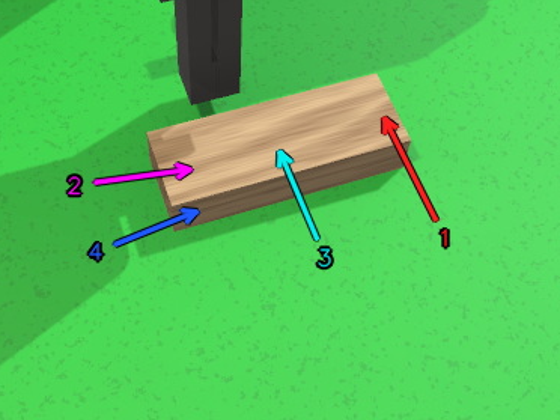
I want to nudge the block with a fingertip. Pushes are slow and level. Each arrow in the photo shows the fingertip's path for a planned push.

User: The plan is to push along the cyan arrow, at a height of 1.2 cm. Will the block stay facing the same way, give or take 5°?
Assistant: Yes
